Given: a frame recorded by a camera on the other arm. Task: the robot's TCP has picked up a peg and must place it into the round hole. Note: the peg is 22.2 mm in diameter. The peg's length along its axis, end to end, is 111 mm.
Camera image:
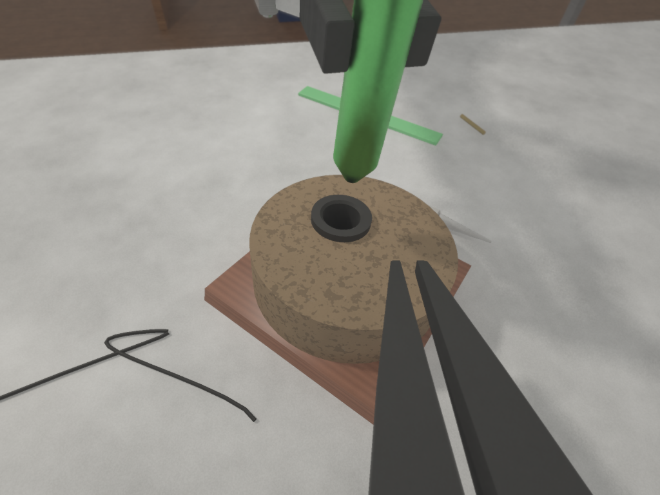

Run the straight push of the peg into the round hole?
No. Tilt the peg's tail end 10° farther from the camera, pivoting on its tip. Move the peg 2 mm left and 5 mm farther from the camera. Then push it straight in.

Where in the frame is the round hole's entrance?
(341, 214)

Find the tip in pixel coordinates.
(351, 177)

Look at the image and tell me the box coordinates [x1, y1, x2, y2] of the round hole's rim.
[322, 201, 360, 227]

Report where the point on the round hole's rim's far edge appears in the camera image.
(343, 201)

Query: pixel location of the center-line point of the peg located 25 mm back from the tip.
(359, 139)

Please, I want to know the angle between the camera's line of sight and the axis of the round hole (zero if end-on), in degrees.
48

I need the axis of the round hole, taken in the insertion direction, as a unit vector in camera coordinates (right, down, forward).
[-0.09, 0.67, 0.74]

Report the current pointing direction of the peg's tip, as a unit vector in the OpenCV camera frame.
[-0.09, 0.54, 0.84]

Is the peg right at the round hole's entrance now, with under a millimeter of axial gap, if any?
no

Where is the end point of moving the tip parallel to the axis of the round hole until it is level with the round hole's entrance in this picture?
(344, 220)

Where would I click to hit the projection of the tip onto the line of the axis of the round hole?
(348, 171)
